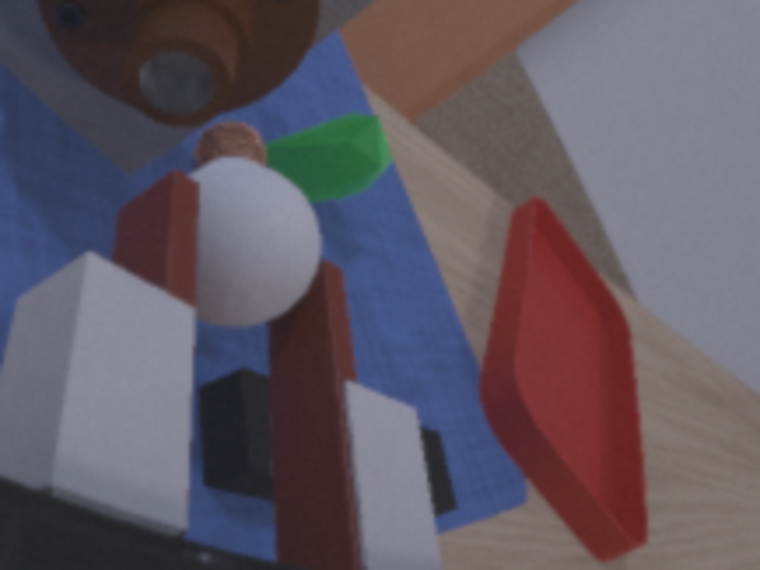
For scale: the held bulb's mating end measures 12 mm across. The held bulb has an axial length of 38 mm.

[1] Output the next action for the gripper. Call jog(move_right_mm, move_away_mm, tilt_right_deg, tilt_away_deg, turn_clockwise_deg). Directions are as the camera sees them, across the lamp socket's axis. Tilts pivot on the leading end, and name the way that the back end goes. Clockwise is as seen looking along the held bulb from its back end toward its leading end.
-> jog(-11.2, -3.9, -5, 8, 0)
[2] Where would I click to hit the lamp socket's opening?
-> (177, 83)
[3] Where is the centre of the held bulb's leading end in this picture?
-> (229, 149)
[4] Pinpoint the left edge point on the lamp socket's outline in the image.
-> (140, 75)
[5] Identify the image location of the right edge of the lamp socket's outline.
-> (214, 91)
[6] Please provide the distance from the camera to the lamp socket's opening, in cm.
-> 14.4 cm
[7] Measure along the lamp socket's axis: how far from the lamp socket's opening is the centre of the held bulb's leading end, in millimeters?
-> 10.7 mm
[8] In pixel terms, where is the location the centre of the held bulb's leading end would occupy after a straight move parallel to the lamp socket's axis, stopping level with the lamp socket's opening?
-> (235, 113)
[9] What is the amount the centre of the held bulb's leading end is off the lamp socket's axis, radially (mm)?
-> 11.9 mm
